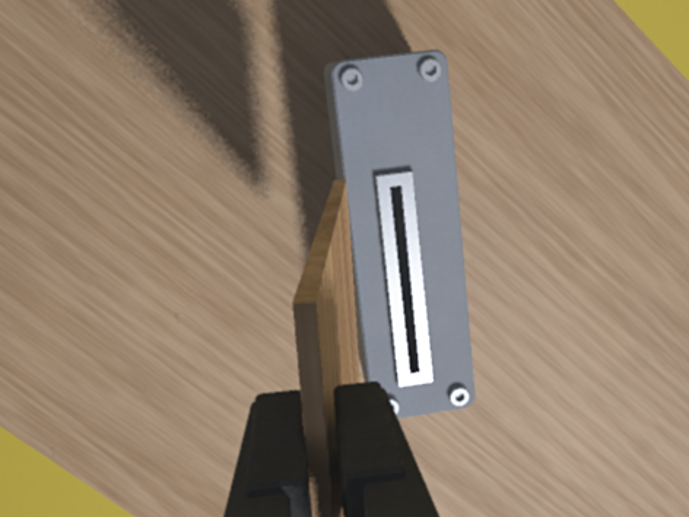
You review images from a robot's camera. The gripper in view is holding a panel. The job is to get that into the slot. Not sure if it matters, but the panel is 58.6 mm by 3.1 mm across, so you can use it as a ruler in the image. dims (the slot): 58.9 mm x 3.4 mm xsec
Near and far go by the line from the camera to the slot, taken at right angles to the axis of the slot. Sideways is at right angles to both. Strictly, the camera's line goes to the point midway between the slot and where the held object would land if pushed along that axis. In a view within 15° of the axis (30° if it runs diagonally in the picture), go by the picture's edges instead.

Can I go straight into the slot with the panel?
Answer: Not yet. Swing the panel's tail end 7.6° right, pivoting on its leading end. Turn it 2.9° counterclockwise, as seen from its tail end. Move the panel 0.015 m right and 0.011 m away from the camera. Then push it straight in.

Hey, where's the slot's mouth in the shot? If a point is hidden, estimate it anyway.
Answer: (405, 282)

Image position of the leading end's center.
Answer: (347, 286)

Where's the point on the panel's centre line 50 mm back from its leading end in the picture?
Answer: (335, 381)

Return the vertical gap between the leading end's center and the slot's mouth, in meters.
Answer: 0.015 m

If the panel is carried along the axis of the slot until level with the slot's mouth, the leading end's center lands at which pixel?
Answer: (343, 268)
